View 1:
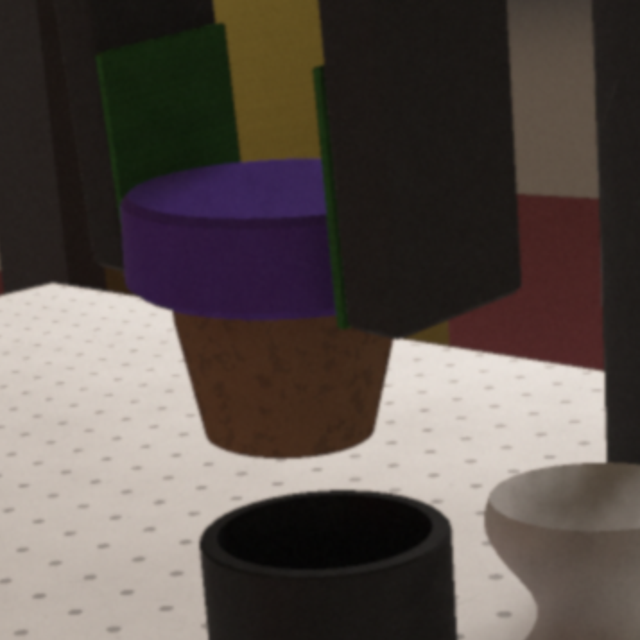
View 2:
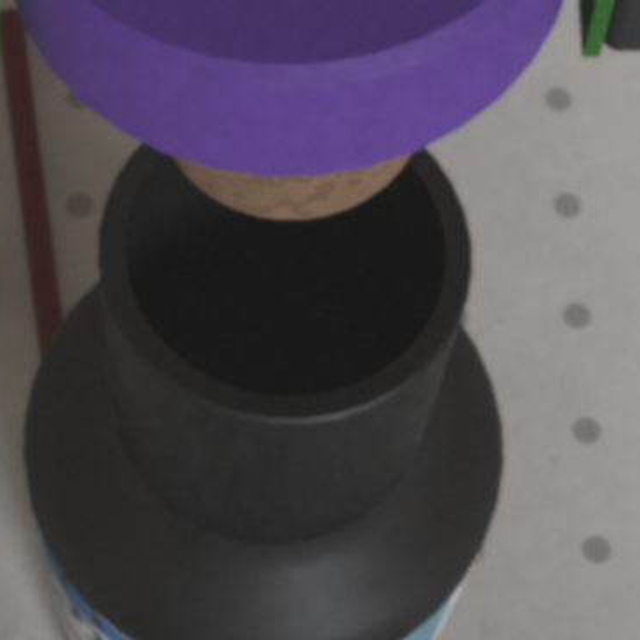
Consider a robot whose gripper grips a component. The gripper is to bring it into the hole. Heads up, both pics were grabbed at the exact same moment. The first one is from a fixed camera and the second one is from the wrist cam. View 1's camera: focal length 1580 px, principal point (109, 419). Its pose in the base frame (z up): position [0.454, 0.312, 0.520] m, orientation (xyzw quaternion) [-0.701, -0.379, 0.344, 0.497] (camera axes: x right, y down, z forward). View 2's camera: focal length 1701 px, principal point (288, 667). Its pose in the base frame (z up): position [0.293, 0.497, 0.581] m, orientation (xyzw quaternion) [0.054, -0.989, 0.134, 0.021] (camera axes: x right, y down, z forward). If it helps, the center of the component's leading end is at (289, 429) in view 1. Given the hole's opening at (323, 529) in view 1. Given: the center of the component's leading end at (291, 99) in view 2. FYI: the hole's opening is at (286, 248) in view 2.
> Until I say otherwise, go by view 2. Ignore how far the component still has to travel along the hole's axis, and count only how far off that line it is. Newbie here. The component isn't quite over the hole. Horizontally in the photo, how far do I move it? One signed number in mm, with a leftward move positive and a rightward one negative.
-1 mm

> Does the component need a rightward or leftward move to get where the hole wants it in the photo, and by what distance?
Rightward, 1 mm

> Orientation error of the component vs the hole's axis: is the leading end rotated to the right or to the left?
right

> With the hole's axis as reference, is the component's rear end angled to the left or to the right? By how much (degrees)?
3.7° left

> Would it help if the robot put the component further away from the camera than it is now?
No

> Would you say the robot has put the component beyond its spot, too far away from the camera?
Yes
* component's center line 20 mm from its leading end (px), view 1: (284, 274)
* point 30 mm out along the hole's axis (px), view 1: (306, 304)
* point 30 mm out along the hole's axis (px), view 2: (310, 32)
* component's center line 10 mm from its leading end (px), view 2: (290, 19)
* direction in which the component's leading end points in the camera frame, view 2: [0.01, 0.26, 0.96]
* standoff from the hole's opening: 15 mm
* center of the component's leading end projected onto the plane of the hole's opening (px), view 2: (281, 199)
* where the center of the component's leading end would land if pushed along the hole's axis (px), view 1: (298, 540)

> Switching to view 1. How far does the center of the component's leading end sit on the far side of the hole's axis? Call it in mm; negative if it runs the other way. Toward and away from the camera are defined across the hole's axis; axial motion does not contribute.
-3
